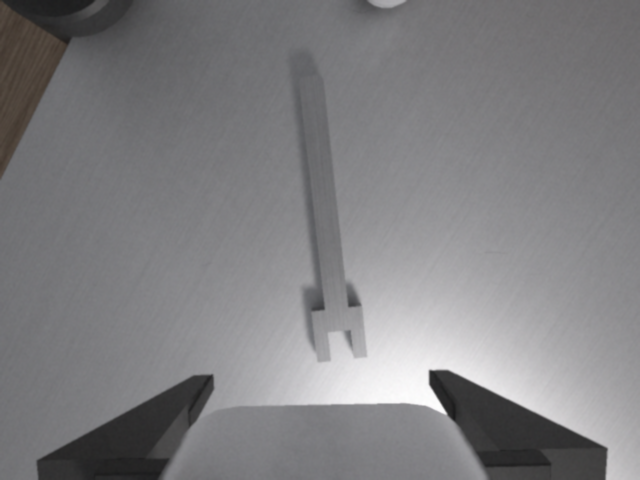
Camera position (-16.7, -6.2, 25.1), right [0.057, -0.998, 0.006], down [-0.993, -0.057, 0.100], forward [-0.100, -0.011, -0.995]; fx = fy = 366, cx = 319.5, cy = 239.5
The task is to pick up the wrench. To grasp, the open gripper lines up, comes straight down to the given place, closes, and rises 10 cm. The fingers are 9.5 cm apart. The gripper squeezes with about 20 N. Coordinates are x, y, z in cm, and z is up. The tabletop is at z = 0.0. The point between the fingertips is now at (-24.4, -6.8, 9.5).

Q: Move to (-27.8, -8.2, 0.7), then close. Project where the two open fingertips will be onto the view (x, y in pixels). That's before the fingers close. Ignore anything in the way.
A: (269, 367) and (406, 364)

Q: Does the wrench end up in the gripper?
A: No

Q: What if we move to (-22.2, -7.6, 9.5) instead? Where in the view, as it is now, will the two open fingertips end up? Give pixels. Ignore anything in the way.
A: (232, 334) and (449, 330)

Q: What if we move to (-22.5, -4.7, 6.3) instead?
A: (190, 314) and (371, 310)
